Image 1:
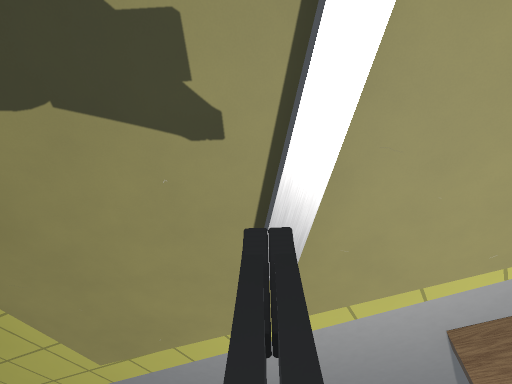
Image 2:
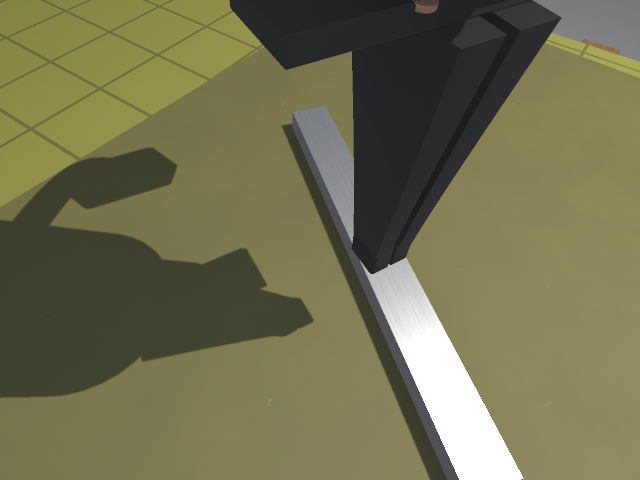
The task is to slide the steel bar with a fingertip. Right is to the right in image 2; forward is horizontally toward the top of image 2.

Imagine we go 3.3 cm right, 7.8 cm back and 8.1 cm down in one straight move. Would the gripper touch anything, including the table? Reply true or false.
true
